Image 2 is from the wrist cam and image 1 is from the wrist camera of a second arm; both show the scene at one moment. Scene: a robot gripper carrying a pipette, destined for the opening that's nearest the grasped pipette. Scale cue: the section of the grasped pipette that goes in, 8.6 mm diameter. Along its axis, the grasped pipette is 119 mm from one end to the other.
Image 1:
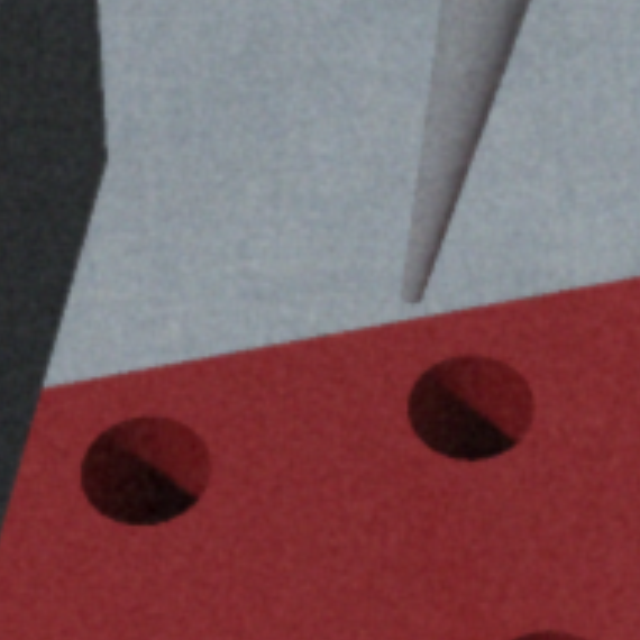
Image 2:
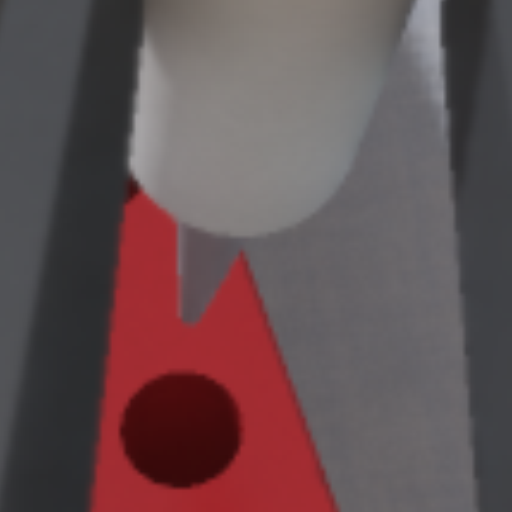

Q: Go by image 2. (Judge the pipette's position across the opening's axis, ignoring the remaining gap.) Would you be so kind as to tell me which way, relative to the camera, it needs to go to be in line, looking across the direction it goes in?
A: Toward the camera
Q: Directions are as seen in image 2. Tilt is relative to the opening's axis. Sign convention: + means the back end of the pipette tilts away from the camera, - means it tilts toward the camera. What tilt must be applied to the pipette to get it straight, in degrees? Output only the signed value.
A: +9.6
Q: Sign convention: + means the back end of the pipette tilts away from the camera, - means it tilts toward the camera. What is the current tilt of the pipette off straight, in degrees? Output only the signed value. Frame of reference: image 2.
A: -9.6
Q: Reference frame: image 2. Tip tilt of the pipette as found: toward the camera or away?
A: As found, the tip is tilted 9.6° away from the camera.
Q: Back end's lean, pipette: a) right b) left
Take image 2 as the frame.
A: a
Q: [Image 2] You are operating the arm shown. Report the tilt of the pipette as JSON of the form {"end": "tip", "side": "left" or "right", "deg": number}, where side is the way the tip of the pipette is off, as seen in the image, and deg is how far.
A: {"end": "tip", "side": "left", "deg": 4.2}
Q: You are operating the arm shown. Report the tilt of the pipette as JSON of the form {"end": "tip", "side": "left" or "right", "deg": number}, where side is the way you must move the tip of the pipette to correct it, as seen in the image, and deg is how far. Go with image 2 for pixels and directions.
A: {"end": "tip", "side": "right", "deg": 4.2}
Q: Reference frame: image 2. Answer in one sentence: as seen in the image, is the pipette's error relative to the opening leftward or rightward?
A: Its error is rightward.
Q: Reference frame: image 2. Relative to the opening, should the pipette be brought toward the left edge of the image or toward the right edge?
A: It should be brought toward the left edge.
